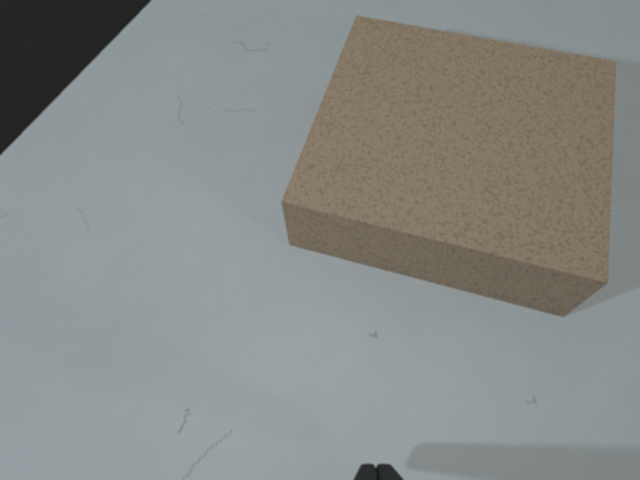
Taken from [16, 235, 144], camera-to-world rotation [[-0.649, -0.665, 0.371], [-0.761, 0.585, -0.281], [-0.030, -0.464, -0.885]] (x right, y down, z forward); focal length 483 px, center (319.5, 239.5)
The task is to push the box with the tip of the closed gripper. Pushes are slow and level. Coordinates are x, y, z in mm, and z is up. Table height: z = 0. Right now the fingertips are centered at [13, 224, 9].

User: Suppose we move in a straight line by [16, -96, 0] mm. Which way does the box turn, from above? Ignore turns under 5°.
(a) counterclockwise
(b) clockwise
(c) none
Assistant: a

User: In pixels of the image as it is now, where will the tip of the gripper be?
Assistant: [559, 214]

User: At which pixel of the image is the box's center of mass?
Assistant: [451, 154]
